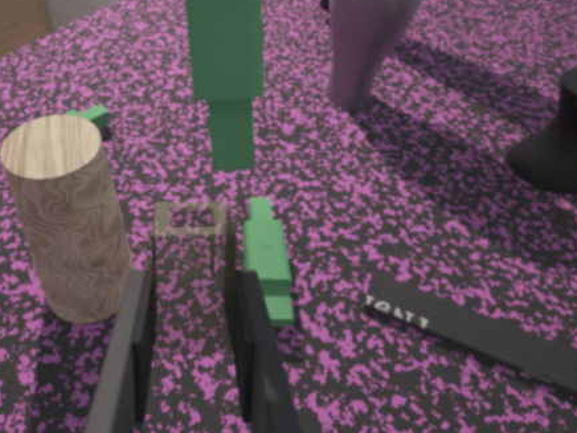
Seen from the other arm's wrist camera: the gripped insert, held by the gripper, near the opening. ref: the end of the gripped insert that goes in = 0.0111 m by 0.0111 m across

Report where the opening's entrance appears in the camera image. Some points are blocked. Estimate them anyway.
x=192, y=216
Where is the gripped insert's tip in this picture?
x=235, y=165
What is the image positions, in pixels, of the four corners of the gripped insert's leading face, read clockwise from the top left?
x=218, y=161, x=254, y=160, x=253, y=170, x=213, y=171
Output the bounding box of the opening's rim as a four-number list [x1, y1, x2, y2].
[171, 207, 215, 226]
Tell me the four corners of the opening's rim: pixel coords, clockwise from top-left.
x=171, y=208, x=211, y=207, x=215, y=225, x=171, y=226
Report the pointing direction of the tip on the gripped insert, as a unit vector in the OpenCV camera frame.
[0.08, 0.96, 0.26]
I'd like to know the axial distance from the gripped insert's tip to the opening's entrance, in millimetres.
12.7 mm
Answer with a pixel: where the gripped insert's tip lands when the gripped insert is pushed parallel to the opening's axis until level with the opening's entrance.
x=233, y=208
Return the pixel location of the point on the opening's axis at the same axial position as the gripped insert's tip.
x=192, y=172
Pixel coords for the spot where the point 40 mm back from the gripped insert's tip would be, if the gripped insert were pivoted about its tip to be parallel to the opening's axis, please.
x=240, y=10
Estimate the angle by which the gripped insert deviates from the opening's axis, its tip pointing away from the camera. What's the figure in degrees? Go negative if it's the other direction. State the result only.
-4
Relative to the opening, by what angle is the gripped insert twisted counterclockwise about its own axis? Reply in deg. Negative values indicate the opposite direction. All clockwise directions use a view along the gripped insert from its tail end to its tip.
-12
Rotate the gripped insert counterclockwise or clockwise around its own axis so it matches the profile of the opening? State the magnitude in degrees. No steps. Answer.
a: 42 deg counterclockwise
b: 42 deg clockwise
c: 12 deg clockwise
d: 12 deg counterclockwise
d
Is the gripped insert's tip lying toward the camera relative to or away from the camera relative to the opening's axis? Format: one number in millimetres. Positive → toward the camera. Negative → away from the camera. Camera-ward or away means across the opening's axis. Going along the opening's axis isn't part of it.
-6.4
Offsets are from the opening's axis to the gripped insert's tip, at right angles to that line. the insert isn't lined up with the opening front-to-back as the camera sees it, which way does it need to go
forward, toward the camera
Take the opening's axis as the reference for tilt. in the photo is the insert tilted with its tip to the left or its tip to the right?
right
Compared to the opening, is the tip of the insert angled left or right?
Right.
